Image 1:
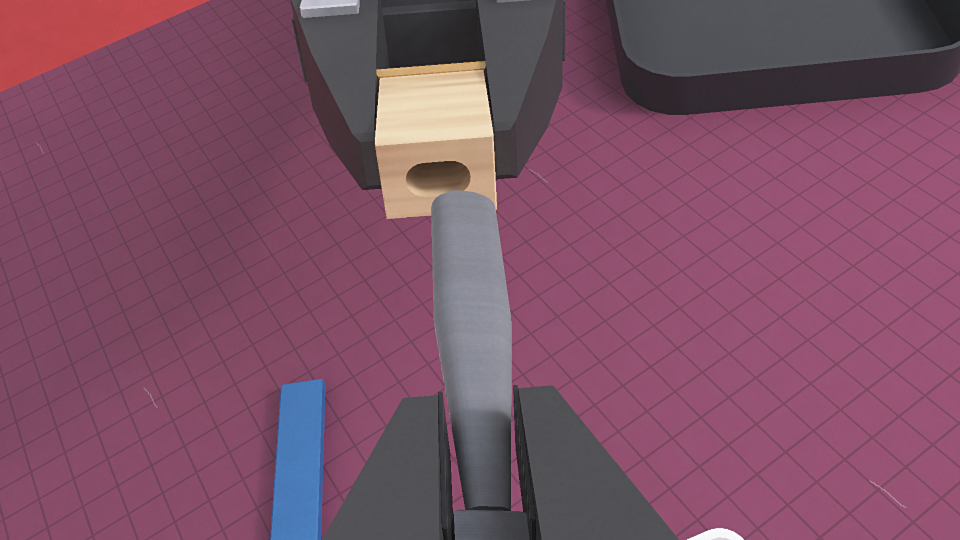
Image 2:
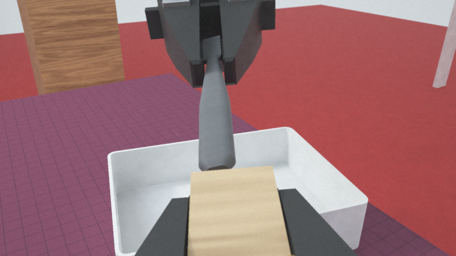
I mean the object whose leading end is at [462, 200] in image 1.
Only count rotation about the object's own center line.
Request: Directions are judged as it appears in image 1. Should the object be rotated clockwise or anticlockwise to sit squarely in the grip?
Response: anticlockwise
